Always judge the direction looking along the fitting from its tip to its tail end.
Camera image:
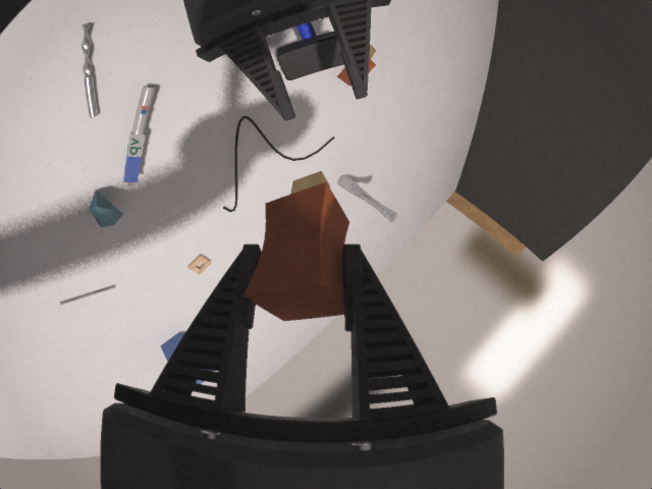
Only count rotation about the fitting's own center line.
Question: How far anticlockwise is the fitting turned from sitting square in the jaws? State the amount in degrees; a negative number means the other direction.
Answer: -25

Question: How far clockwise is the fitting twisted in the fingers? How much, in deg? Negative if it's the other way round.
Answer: 25
